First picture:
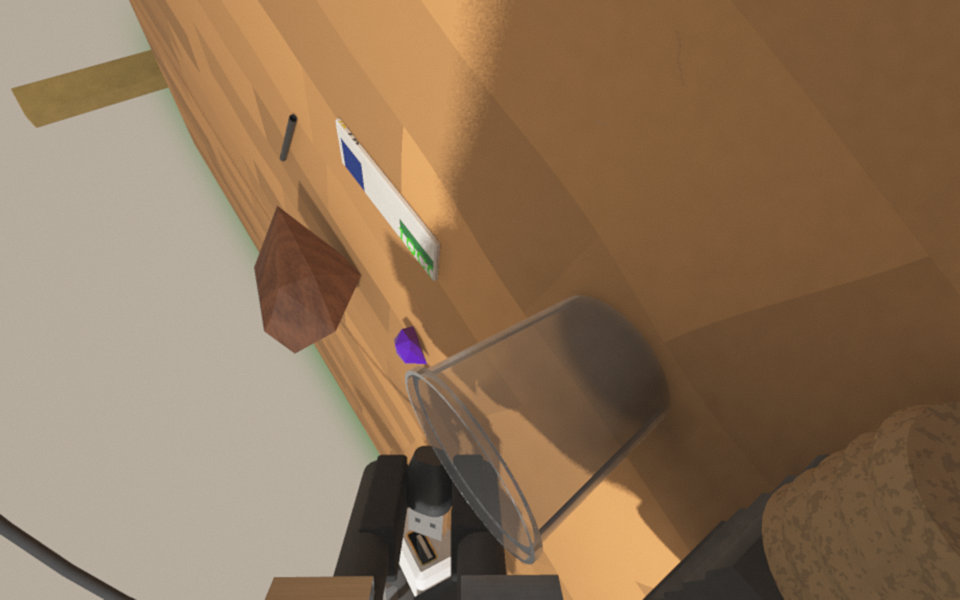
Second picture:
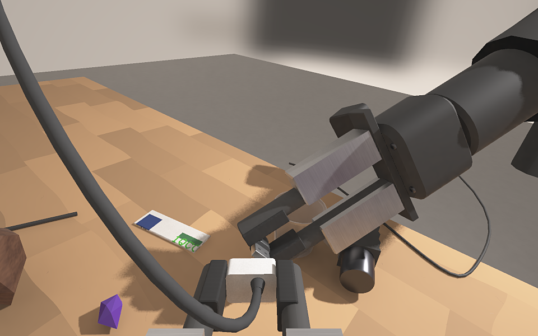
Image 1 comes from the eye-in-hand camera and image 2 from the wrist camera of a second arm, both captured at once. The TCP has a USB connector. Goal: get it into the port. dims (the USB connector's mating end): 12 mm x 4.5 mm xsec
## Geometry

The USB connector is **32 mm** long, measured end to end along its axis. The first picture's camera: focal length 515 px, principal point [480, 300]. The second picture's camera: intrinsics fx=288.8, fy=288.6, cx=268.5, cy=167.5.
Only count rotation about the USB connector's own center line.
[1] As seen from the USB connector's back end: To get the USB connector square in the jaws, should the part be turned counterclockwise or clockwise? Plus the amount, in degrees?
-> 21° counterclockwise
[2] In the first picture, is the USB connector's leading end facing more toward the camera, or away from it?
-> away
